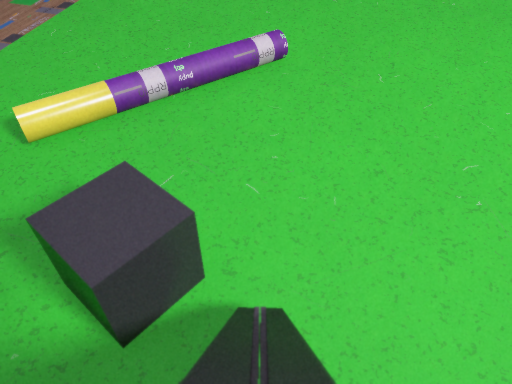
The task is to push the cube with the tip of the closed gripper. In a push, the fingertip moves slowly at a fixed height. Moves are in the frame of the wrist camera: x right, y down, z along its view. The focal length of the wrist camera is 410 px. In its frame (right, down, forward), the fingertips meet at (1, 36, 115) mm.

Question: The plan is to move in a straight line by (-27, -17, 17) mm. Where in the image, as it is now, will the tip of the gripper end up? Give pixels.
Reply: (174, 249)

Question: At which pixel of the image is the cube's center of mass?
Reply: (124, 251)

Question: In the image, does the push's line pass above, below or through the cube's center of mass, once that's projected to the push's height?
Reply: Above it

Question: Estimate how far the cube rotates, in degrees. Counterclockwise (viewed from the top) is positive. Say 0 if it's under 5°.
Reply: 28
